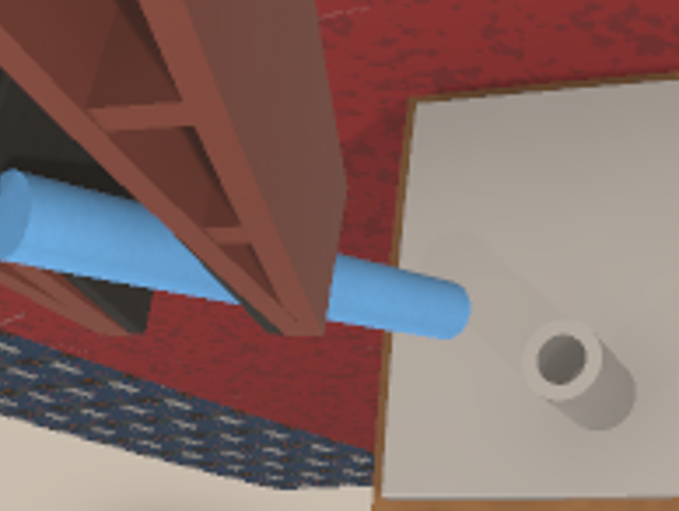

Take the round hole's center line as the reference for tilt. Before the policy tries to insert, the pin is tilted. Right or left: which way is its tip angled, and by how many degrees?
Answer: Right, 12 degrees
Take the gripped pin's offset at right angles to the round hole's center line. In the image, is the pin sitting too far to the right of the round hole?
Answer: No
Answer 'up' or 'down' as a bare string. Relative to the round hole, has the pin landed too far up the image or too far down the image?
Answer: down
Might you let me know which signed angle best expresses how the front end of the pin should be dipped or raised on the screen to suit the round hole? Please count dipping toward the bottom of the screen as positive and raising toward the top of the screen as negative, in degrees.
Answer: +10°
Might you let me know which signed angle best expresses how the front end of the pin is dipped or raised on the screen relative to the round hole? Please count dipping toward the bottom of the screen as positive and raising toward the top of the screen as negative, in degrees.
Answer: -10°
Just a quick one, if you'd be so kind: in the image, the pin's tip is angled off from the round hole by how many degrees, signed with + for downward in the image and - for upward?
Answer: -10°
